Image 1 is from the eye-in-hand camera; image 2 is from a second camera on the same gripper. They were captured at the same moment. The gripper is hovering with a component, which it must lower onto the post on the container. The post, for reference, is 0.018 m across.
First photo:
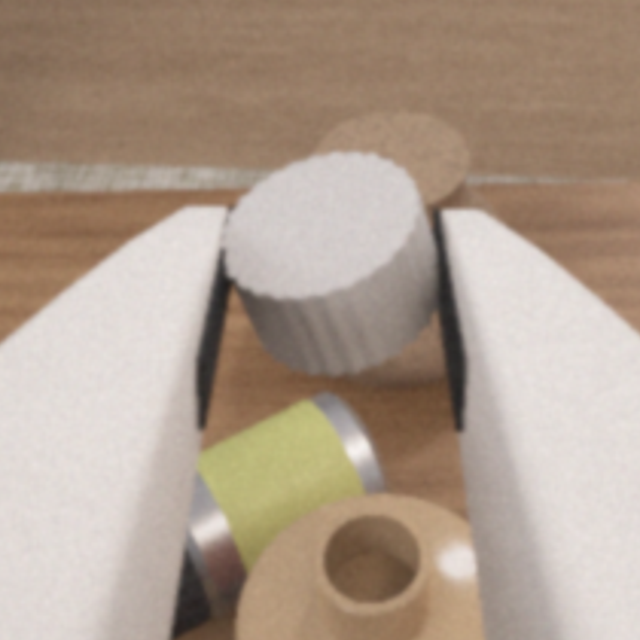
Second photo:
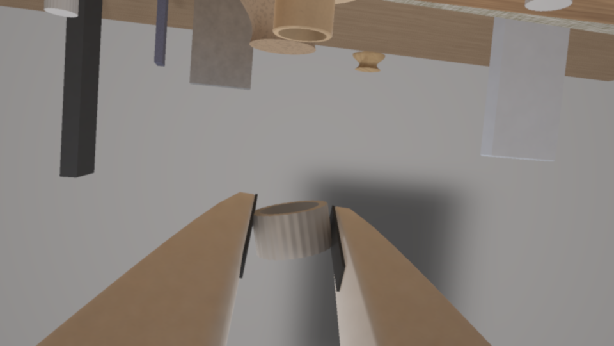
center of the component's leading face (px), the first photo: [348, 297]
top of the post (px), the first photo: [371, 557]
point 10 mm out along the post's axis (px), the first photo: [368, 519]
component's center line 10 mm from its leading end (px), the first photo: [326, 240]
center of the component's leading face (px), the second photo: [289, 207]
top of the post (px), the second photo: [302, 35]
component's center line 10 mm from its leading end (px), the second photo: [293, 238]
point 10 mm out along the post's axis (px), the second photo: [299, 68]
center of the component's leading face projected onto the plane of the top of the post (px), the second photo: [302, 37]
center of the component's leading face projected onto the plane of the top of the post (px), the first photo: [370, 537]
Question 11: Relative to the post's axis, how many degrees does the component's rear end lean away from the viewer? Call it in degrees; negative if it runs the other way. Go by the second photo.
1
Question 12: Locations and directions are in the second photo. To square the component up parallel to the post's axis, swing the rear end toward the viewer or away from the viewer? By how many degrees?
toward, 1 deg
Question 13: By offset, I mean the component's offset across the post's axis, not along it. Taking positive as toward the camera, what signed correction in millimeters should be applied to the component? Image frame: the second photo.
+3.4 mm
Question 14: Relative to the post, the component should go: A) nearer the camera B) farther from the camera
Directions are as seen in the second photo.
A
